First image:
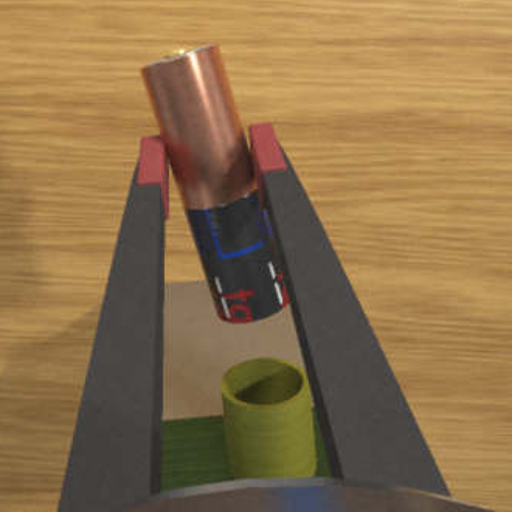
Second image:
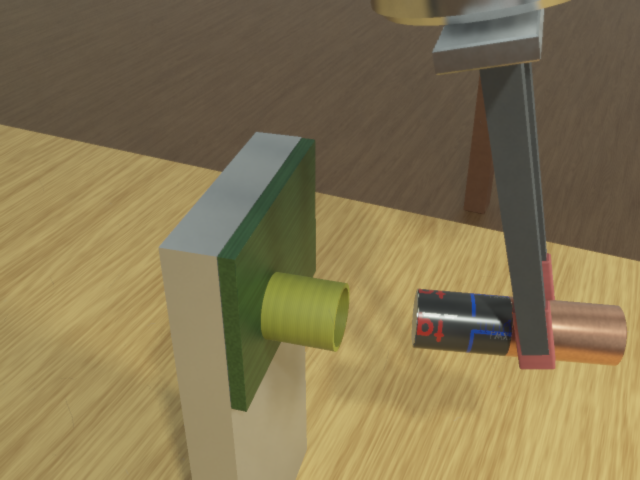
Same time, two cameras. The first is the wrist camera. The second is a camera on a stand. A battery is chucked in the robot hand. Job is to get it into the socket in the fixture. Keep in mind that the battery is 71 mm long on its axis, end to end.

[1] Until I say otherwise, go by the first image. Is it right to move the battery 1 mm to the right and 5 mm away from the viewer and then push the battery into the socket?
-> No. Tilt the battery's back end 11° to the right, pivoting on its tip. Then make that move, and guide it straight in.
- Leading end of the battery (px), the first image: (254, 304)
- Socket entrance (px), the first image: (264, 381)
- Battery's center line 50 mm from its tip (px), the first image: (200, 129)
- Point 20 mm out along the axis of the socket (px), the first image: (257, 317)
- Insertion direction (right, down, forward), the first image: [0.12, 0.97, 0.21]
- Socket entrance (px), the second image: (341, 317)
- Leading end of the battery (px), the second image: (414, 318)
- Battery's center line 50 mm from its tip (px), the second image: (558, 330)
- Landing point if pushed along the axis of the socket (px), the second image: (342, 305)
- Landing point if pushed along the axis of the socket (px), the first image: (263, 391)
